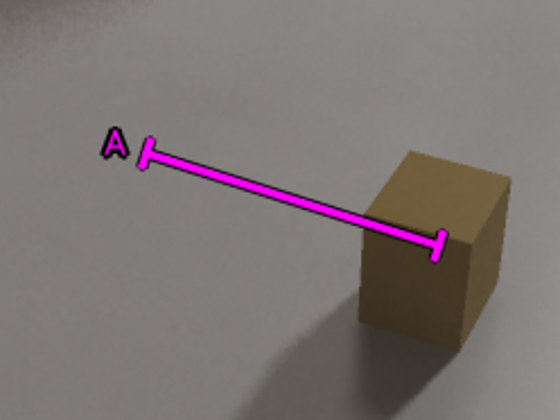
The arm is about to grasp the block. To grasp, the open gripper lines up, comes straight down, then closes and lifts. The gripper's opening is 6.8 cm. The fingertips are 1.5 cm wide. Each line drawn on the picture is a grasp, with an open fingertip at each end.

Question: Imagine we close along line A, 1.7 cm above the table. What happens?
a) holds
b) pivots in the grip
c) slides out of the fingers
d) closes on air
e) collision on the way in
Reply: e
